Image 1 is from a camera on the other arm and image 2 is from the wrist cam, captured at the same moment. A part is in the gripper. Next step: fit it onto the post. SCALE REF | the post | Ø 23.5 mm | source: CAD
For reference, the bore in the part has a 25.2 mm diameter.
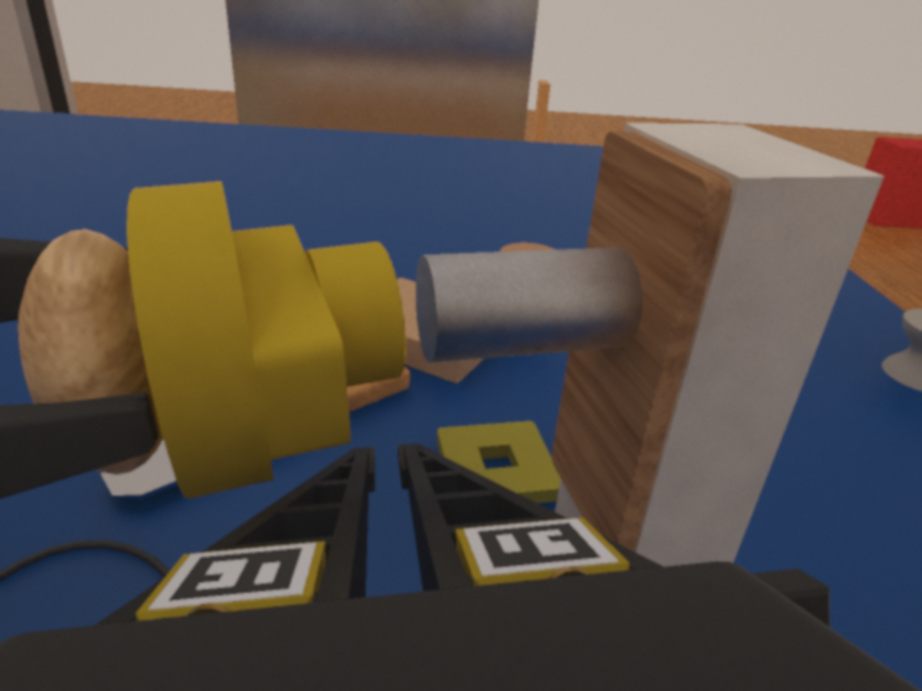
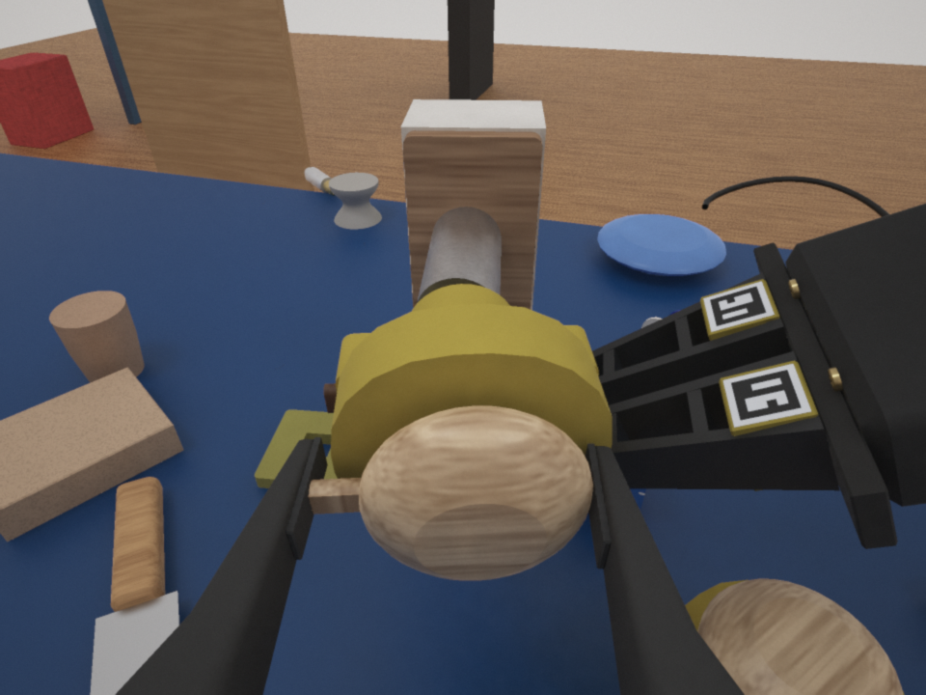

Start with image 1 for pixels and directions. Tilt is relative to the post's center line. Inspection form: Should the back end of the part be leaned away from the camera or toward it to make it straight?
The back end should be leaned 5° away from the camera.

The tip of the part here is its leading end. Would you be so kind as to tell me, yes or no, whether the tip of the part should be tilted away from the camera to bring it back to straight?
No

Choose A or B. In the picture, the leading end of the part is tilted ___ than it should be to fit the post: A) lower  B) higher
B

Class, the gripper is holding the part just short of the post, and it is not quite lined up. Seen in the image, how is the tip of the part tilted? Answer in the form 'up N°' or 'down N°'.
up 5°

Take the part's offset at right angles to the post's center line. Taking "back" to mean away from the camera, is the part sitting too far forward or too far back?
too far forward
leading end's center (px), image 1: (387, 310)
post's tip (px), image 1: (425, 309)
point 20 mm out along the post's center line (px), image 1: (332, 314)
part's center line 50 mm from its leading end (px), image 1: (129, 349)
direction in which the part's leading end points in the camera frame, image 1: [0.94, -0.16, 0.31]
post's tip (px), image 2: (457, 314)
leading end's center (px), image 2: (461, 329)
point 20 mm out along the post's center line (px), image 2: (452, 358)
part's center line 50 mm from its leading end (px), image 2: (474, 481)
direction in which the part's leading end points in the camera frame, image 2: [-0.05, -0.63, 0.77]
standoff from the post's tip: 0.9 cm
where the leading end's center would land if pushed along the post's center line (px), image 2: (463, 311)
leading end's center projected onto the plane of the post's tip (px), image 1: (427, 307)

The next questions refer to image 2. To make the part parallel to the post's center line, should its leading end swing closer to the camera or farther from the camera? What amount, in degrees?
farther, 2 deg
